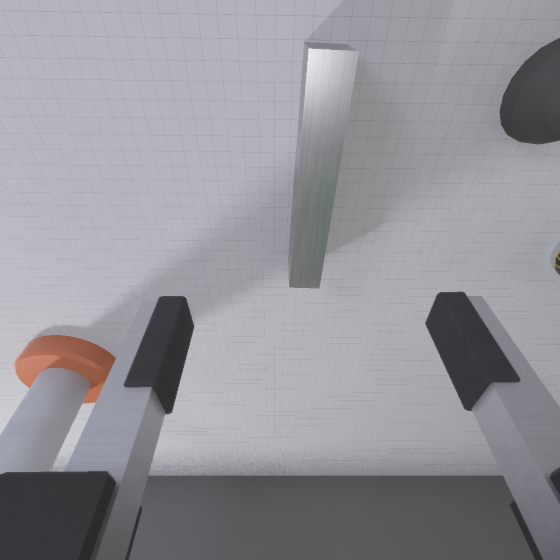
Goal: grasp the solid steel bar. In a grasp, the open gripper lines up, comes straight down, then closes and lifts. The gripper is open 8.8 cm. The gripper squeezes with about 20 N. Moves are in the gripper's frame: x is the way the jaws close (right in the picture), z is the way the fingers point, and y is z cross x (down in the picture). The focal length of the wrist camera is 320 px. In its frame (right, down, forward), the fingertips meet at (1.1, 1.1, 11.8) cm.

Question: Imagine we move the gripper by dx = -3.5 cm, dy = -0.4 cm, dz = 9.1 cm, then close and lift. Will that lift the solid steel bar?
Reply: No
